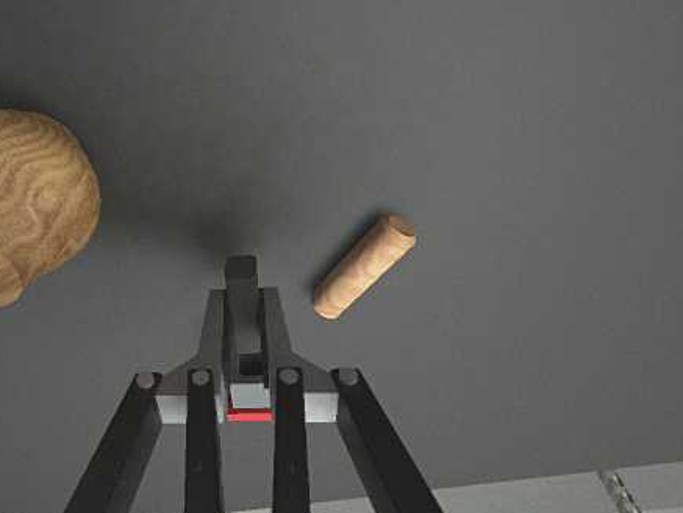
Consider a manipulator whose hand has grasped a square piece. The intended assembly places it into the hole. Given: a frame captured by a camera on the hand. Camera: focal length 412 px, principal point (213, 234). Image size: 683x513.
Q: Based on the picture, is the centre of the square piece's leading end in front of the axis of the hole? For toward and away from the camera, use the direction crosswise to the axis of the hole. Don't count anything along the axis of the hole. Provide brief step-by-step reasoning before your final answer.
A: Tip at (247, 341), hole at (251, 363)
Gap along the axis ≈ 25.4 mm
Pushed straight in, it lands at (250, 375)
Its miss has a component of 12.1 px toward the viewer
Scale that way ≈ 2.2 px/mm
Offset = 12.1 / 2.2 = 5.5 mm
Answer: Yes
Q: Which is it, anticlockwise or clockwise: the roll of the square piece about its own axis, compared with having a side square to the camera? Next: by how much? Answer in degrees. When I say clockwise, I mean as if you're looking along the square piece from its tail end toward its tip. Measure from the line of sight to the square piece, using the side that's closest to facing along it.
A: Clockwise, 3°
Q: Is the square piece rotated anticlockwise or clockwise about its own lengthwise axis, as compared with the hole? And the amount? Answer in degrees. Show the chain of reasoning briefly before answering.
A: Across its tip, its midline runs from (233, 342) to (260, 341)
Matched to the hole, that would run from (233, 342) to (260, 341)
So it's rolled about 0°
Answer: 0°
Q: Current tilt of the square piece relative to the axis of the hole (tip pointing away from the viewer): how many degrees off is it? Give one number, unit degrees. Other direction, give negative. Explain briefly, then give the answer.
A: If it were straight, the square piece would be seen about 32° from end-on
It's seen about 32° from end-on
Its tail end leans 32 - 32 = 0°
Answer: 0
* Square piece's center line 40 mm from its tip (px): (241, 270)
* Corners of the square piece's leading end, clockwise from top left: (233, 330), (259, 330), (261, 353), (233, 354)
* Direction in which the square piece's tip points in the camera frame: [0.10, 0.73, 0.68]
